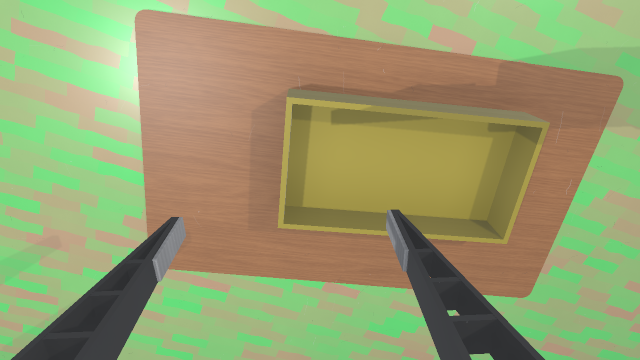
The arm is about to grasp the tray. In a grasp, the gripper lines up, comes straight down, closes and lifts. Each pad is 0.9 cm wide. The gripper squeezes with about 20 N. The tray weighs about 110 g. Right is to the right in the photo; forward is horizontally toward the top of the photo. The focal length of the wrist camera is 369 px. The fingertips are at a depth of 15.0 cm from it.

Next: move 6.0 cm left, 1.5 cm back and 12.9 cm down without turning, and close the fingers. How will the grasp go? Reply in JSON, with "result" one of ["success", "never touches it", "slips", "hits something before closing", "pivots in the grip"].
{"result": "never touches it"}

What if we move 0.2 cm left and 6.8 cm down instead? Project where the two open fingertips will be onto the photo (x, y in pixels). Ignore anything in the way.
[216, 165] and [358, 160]

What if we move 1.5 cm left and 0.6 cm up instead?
[140, 235] and [351, 227]

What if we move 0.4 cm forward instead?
[183, 218] and [386, 211]

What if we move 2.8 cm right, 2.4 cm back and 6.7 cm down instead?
[271, 201] and [407, 197]

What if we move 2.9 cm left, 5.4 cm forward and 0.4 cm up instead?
[70, 93] and [316, 87]

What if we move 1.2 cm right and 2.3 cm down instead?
[226, 200] and [402, 194]

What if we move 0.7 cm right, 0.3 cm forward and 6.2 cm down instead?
[229, 163] and [375, 158]
